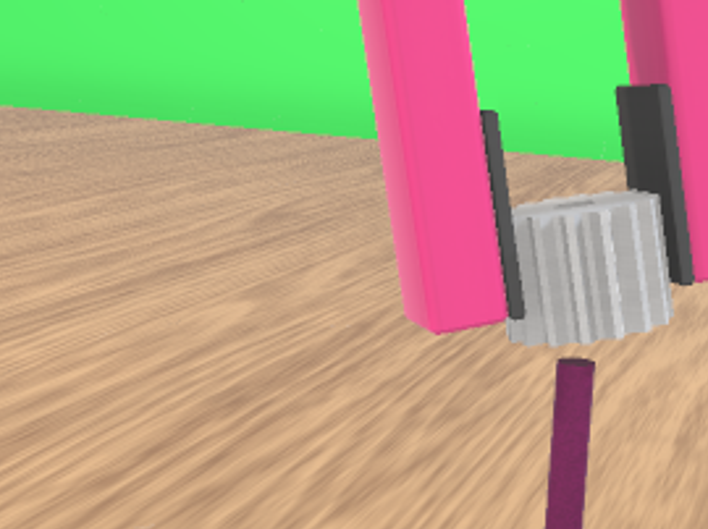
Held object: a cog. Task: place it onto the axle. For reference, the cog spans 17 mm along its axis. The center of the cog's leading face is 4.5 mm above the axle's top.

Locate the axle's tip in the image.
(576, 361)

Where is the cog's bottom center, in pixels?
(590, 326)

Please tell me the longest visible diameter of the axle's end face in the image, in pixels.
39 px

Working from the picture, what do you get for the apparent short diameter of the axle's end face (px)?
8 px

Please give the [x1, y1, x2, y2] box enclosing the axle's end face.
[556, 357, 595, 366]

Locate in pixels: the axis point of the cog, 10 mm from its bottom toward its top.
(581, 254)

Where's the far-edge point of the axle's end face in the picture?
(576, 357)

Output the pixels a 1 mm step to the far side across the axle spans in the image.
1.6

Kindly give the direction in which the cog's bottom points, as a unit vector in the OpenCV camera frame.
[0.13, 0.98, 0.14]

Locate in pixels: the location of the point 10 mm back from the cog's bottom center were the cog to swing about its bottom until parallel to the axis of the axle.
(596, 254)

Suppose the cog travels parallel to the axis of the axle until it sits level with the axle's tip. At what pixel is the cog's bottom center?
(588, 358)

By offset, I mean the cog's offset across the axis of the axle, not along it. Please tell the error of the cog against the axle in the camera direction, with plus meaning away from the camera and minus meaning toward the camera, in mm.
+3 mm

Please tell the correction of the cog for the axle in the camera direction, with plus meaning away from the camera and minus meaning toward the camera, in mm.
-3 mm

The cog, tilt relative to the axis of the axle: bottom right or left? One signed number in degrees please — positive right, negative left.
12

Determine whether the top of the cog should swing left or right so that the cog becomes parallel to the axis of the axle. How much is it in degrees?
right, 12°
